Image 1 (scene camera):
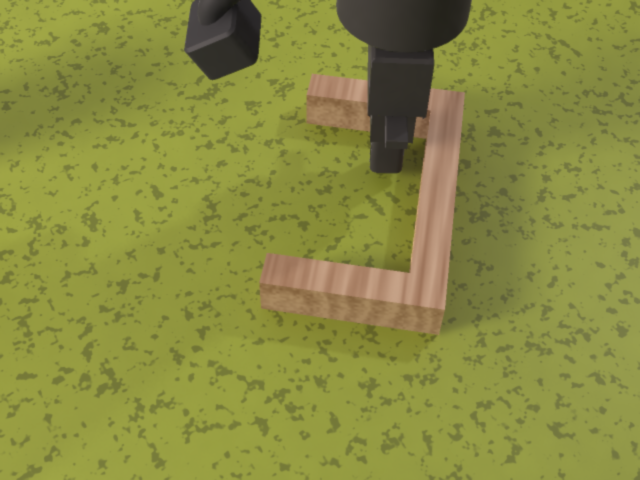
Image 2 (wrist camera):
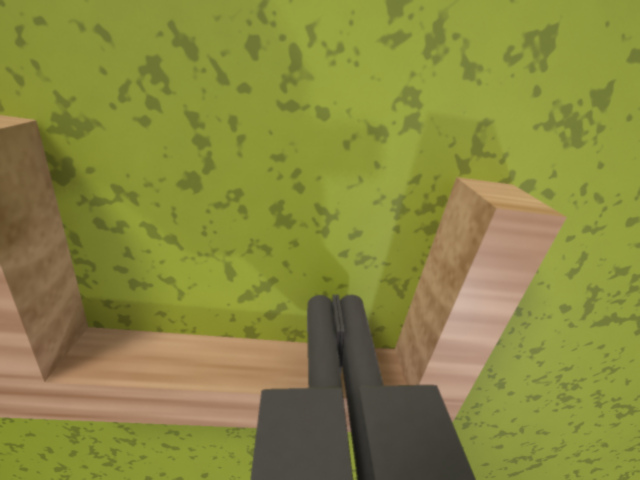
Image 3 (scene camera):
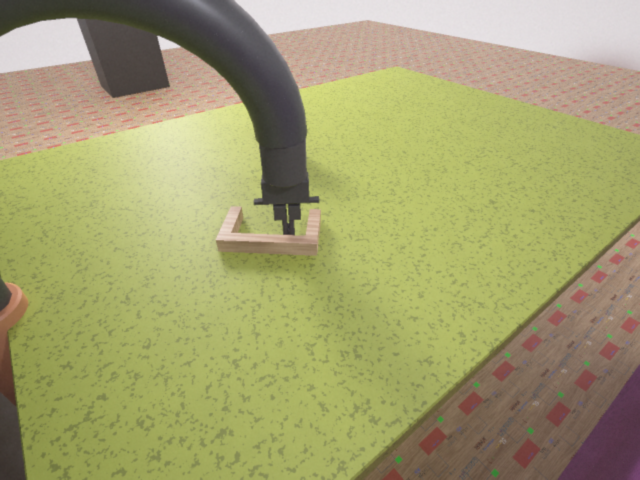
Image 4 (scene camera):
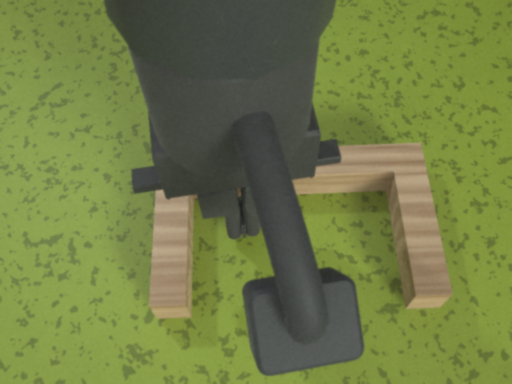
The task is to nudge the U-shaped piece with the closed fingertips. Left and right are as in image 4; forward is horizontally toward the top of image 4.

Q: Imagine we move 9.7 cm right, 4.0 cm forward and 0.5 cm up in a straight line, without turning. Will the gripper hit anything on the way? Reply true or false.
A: true
